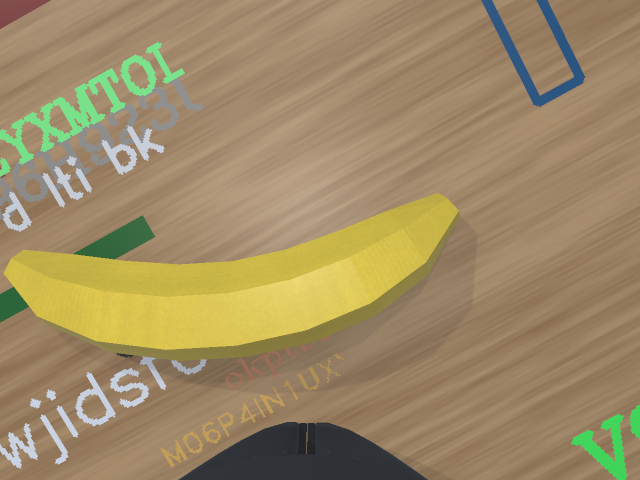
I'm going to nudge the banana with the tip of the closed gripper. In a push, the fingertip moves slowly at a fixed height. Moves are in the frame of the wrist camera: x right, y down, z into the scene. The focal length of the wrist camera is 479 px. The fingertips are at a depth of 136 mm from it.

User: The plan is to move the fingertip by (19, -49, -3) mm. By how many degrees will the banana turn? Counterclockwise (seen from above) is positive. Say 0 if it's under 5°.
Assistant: 18
